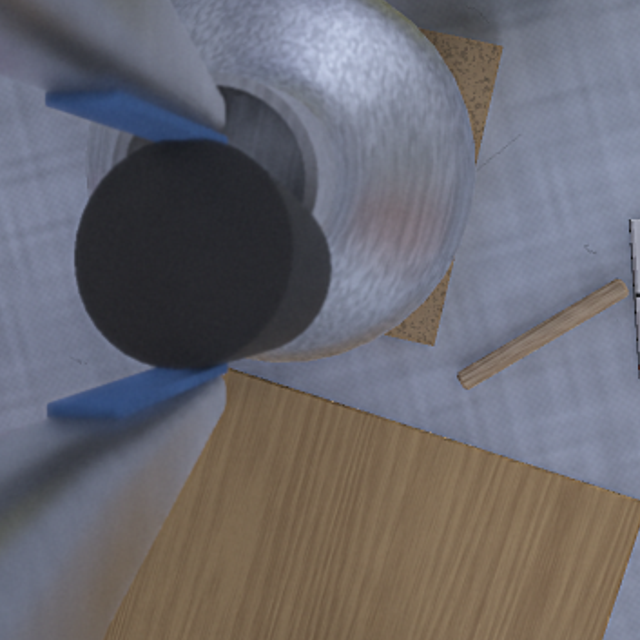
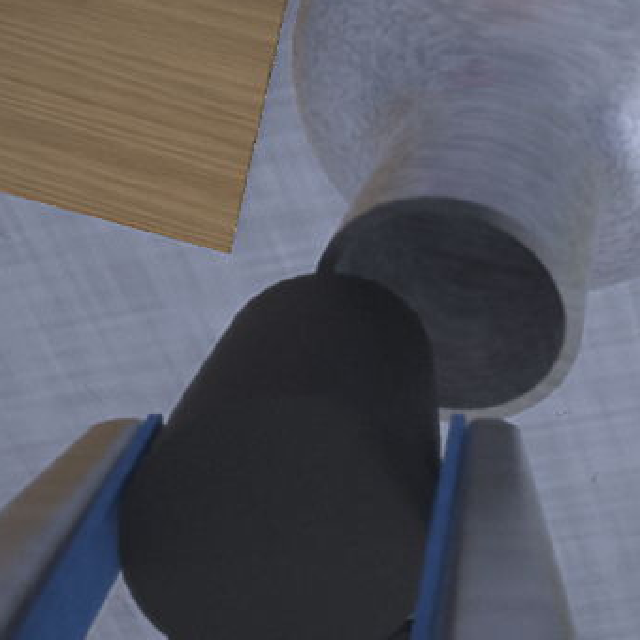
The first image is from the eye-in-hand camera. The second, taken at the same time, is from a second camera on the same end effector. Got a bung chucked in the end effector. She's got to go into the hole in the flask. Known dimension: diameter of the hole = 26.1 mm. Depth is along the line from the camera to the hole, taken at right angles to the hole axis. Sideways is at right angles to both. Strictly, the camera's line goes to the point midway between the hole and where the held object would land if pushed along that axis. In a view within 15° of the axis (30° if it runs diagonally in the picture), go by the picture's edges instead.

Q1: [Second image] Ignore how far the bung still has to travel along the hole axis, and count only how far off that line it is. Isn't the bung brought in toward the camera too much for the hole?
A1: No

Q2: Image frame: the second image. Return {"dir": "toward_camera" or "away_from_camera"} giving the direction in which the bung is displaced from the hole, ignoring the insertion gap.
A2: {"dir": "away_from_camera"}

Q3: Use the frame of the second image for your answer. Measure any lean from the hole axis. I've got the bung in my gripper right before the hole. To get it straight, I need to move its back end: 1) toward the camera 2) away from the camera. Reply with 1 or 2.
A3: 2

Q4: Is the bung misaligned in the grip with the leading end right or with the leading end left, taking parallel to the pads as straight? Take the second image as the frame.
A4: Left

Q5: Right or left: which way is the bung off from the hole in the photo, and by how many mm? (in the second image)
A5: Left, 10 mm

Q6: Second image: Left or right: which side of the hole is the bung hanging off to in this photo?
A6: left
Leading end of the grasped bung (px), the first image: (251, 270)
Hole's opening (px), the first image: (214, 178)
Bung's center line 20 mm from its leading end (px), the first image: (194, 255)
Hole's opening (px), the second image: (446, 314)
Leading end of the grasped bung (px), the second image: (326, 370)
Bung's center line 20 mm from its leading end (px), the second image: (292, 505)
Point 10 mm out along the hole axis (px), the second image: (421, 382)
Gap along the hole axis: 3 mm
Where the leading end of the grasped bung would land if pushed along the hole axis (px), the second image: (337, 348)
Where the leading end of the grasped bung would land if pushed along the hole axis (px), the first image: (256, 267)
